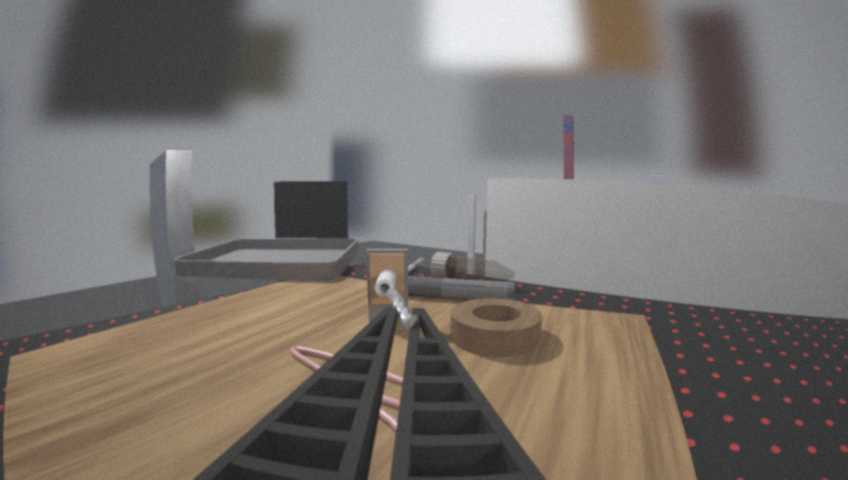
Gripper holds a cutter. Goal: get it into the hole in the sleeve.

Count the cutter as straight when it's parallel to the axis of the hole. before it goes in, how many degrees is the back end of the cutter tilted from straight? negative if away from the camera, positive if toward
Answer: +11°
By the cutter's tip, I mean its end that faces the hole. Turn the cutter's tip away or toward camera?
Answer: toward
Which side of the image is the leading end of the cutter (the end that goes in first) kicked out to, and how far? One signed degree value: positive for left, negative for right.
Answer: 6°
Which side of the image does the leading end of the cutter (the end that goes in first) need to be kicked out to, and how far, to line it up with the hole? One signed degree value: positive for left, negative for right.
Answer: -6°
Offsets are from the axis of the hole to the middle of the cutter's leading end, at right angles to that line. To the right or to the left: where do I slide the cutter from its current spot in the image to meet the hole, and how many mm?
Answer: To the left, 4 mm
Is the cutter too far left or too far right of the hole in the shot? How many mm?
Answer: Right, 4 mm
